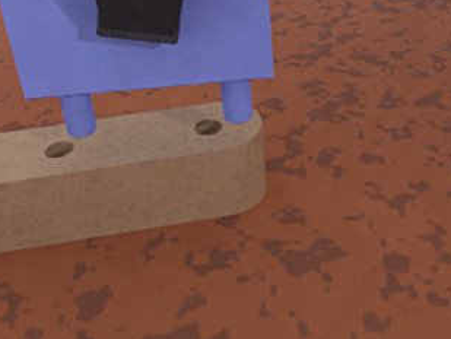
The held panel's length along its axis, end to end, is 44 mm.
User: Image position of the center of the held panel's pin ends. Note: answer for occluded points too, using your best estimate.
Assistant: (160, 124)

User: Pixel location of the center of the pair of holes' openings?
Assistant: (134, 138)

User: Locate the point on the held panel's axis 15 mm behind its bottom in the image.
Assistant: (152, 73)

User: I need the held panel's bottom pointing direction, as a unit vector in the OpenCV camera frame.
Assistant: [0.07, 0.89, 0.45]

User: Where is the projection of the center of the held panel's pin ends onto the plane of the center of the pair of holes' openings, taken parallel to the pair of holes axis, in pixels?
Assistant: (164, 147)

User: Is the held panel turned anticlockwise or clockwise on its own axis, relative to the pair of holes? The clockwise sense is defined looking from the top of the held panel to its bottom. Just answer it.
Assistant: clockwise

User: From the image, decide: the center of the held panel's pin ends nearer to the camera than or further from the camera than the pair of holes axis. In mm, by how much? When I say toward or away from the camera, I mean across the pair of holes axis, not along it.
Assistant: 7.2 mm nearer

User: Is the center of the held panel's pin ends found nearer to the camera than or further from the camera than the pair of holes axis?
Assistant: nearer

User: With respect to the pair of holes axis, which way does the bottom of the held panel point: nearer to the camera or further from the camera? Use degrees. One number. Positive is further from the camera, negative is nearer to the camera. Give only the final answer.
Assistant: 0

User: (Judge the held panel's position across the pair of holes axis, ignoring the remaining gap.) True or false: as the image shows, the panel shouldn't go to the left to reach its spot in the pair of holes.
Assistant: False

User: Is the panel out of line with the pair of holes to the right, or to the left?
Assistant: right

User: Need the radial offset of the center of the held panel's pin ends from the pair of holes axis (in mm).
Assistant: 10.3
